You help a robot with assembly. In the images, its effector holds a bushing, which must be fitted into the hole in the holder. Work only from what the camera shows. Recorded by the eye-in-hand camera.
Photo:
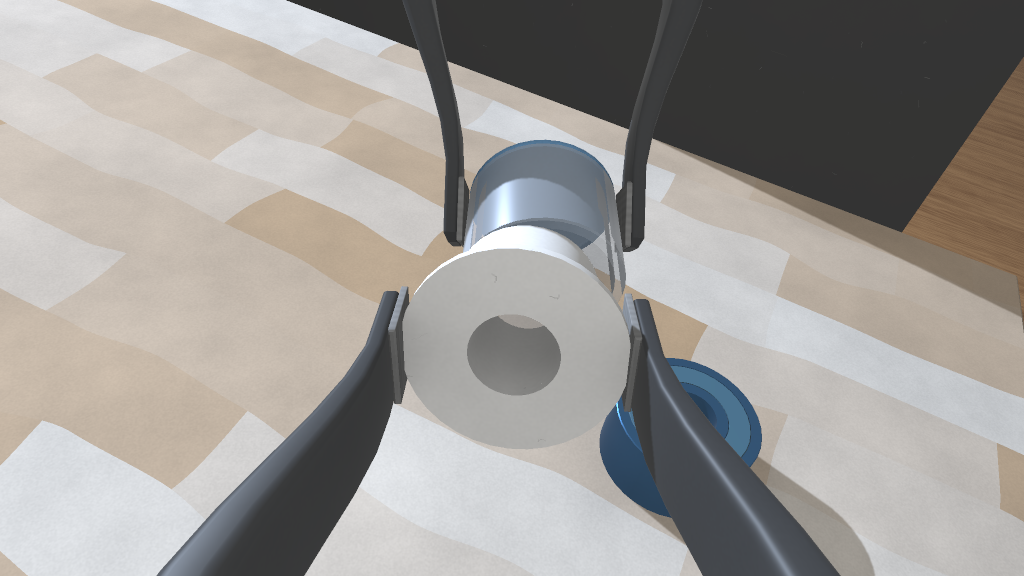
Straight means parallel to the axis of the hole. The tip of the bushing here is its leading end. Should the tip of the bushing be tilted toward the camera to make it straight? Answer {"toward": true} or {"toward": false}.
{"toward": true}

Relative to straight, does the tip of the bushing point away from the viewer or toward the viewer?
away

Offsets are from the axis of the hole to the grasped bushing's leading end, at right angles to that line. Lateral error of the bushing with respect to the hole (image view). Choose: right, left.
Left

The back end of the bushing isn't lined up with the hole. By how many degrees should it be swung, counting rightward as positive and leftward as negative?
+5°

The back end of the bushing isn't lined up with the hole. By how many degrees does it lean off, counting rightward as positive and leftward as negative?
-5°

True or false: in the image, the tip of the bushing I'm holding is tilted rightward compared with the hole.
True

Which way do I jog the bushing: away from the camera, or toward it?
away

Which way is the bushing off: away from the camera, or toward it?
toward
